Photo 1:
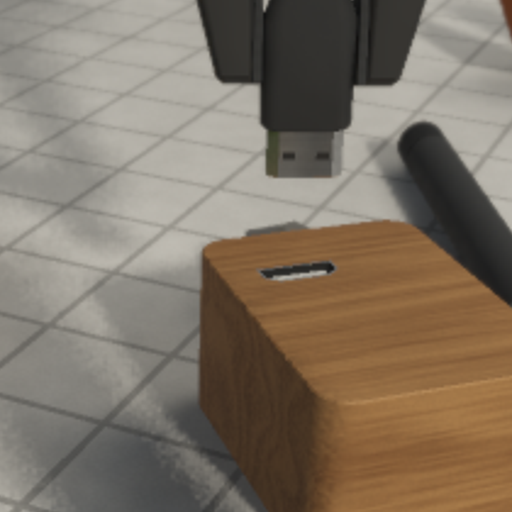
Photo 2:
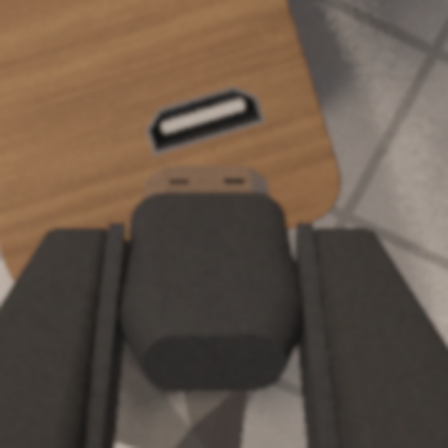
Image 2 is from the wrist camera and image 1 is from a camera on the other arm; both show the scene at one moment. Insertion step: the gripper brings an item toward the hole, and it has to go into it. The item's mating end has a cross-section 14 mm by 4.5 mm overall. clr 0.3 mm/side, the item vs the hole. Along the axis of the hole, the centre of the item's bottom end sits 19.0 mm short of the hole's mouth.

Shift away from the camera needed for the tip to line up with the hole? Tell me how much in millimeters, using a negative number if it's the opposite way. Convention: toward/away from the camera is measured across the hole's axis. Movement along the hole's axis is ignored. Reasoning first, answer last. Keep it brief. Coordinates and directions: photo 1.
Photo 1: tip at [303, 174], hole at [299, 271]
Photo 2: tip at [205, 183], hole at [202, 118]
Let g be the gap along the axis, d the offset away from photo 1's camera, and s the offset to the right in photo 1
s ≈ -0.5 mm
In photo 1 it looks 17.7 mm out along the axis: 0.9 g + 0.43 d = 17.7
In photo 2 it looks 7.4 mm out along the axis: 0.33 g + 0.94 d - 0.11 s = 7.4
Solving: g = 19.1 mm, d = 1.1 mm
=> -1.1
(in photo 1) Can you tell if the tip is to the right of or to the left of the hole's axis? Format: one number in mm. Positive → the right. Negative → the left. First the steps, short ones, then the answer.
Tip at [303, 174], hole at [299, 271]
Gap along the axis ≈ 19.0 mm
Pushed straight in, it lands at [297, 268]
Its miss has a component of 2.7 px to the left
Scale that way ≈ 5.22 px/mm
Offset = 2.7 / 5.22 = 0.5 mm
=> -0.5
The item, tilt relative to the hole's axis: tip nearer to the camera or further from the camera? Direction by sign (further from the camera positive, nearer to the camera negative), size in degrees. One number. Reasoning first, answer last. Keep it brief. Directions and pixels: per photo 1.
If it were straight, the item would be seen about 69° from end-on
It's seen about 72° from end-on
Its tail end leans 72 - 69 = 3° further from the camera, so its tip points nearer to the camera
=> -3
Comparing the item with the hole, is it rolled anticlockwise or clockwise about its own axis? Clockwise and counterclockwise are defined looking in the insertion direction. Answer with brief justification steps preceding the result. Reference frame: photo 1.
Across its tip, its midline runs from [265, 175] to [341, 174]
Matched to the hole, that would run from [268, 178] to [338, 171]
So it's rolled about 17° clockwise
=> clockwise
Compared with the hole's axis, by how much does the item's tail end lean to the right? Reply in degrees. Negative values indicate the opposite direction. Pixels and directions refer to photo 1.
-1
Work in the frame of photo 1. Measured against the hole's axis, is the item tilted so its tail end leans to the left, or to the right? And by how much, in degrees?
left, 1 degree
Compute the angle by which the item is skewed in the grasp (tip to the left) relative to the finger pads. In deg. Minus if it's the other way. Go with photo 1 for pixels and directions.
-1
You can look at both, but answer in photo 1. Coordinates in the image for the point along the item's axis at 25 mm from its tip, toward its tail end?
[308, 35]
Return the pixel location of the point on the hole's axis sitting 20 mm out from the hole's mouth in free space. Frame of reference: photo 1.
[306, 172]
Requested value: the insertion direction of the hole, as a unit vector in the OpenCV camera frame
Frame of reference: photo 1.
[-0.03, 0.84, 0.54]
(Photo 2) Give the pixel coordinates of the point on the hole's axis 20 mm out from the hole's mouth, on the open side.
[202, 176]
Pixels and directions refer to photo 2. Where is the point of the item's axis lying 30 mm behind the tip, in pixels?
[213, 336]
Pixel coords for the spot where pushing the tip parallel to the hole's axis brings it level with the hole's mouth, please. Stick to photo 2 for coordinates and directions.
[205, 127]
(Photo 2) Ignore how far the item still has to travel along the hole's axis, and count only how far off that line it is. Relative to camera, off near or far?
Far
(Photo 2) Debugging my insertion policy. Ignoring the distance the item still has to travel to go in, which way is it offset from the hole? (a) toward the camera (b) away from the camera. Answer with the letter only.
b
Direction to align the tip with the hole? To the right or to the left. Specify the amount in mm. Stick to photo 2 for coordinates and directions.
left, 0.4 mm
